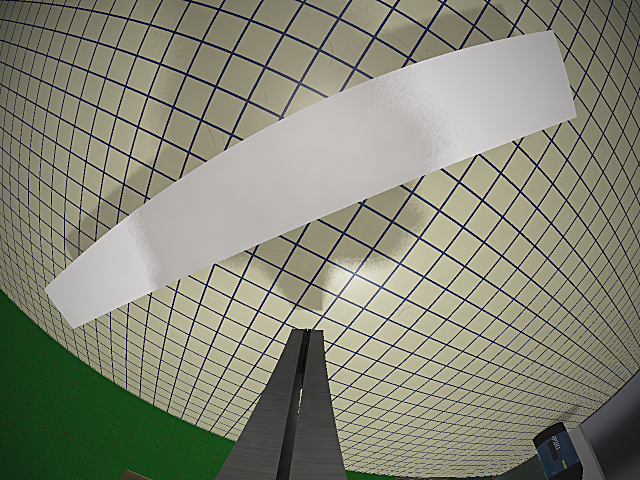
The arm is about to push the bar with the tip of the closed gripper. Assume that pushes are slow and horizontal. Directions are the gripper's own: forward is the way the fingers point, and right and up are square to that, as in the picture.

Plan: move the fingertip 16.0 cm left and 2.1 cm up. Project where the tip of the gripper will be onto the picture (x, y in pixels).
[54, 274]

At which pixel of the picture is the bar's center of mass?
[218, 204]

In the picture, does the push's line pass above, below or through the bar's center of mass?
Below it

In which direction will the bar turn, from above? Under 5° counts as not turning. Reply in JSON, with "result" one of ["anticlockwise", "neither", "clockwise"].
{"result": "clockwise"}
